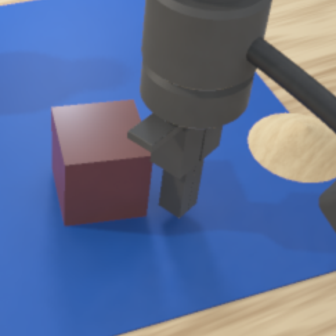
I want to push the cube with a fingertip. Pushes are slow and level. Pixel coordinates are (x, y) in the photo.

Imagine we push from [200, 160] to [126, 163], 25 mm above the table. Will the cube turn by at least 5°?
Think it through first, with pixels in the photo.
In the photo, it goes mostly left.
The center of mass is at [99, 162].
The push's line passes through the center of mass.
Pushing left, through the center of mass, slides it with almost no turn.
Answer: No
